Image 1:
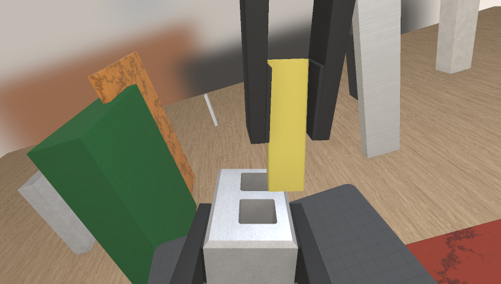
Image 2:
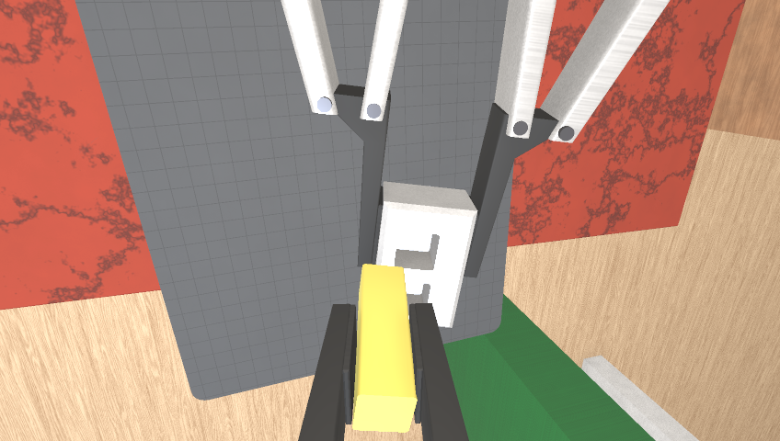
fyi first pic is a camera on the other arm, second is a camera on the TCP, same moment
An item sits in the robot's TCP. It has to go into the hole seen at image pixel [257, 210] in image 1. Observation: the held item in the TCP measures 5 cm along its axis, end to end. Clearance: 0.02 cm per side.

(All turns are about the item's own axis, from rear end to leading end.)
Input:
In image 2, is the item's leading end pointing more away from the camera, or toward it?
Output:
Away

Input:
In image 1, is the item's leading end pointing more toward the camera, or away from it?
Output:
Away

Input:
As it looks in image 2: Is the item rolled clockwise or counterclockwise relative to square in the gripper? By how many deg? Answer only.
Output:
Clockwise, 8°

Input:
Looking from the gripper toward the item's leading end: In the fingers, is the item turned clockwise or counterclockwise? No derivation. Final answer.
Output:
Clockwise

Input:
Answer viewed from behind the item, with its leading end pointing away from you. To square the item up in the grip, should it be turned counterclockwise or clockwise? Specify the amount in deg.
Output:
Counterclockwise, 8°
